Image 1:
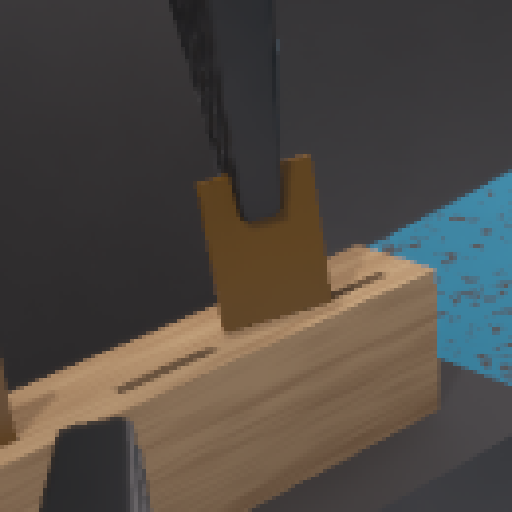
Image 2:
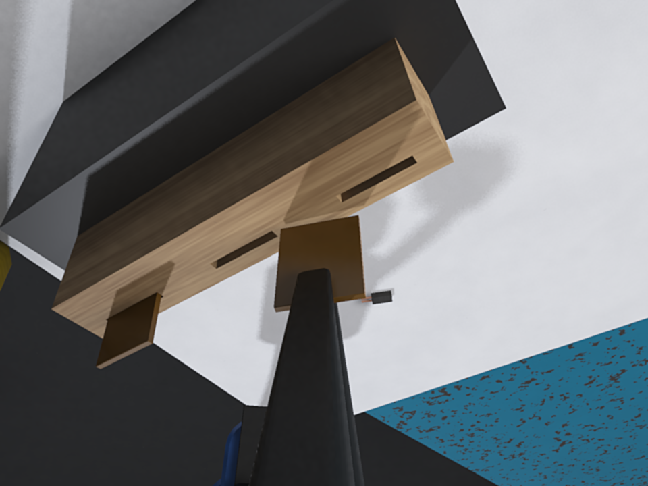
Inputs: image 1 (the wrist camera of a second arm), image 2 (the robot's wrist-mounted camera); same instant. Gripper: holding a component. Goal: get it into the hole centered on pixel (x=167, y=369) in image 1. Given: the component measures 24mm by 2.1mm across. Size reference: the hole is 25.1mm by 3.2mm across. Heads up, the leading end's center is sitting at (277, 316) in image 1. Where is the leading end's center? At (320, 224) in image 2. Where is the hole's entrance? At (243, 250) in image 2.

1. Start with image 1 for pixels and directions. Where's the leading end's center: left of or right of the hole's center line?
right
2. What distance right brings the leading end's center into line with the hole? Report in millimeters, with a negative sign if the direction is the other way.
-23
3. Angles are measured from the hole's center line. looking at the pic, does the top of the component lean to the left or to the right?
left
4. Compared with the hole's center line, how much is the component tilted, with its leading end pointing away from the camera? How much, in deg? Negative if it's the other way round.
-4
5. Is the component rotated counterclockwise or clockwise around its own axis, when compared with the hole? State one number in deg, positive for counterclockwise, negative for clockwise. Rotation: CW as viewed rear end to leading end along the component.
-20
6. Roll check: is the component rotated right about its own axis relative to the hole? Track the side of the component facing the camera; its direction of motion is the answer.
no
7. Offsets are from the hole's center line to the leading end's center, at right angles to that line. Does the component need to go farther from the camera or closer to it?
Closer to the camera, by 14 mm.
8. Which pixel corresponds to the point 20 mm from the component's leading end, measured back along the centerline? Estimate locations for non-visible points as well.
(262, 225)
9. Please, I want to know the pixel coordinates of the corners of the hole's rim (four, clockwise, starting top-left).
(112, 389), (210, 345), (220, 350), (121, 394)
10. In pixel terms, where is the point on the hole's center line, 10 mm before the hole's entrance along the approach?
(161, 324)
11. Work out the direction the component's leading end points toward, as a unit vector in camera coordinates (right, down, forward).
[0.20, 0.91, 0.36]
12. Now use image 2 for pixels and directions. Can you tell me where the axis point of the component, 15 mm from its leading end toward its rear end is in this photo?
(319, 258)
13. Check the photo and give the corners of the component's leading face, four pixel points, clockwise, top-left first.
(280, 228), (358, 214), (359, 219), (282, 233)
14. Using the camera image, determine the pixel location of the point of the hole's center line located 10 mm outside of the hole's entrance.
(242, 273)
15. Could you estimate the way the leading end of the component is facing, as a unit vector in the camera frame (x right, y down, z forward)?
[0.00, -0.66, 0.75]
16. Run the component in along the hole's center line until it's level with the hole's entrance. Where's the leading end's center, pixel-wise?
(319, 218)
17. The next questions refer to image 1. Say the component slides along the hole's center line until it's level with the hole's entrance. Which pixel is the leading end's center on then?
(278, 327)
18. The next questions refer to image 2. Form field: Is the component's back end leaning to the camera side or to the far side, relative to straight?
The back end leans 4° to the camera side.
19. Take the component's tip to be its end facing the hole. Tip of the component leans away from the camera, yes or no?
Yes
